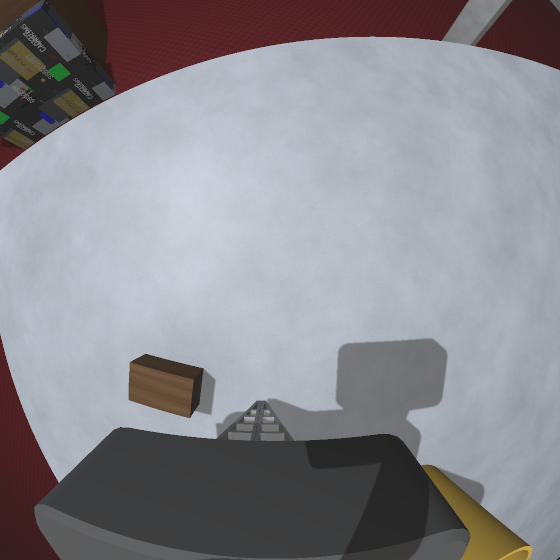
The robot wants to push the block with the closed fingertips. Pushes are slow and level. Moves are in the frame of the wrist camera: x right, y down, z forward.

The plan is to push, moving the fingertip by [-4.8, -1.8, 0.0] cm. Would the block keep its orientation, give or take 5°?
No

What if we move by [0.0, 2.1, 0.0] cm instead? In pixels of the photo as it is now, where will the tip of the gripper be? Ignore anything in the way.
[262, 439]
